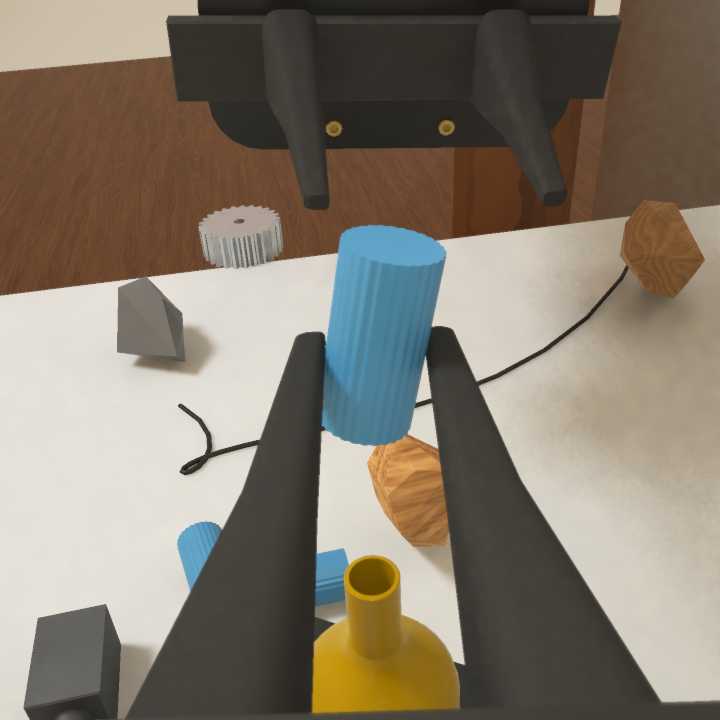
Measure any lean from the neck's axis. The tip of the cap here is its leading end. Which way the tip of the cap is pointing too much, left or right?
It points too much to the left.
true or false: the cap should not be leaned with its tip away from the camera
false
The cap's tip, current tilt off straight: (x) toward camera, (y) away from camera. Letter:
x
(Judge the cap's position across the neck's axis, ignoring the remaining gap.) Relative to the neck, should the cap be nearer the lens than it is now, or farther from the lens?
Nearer
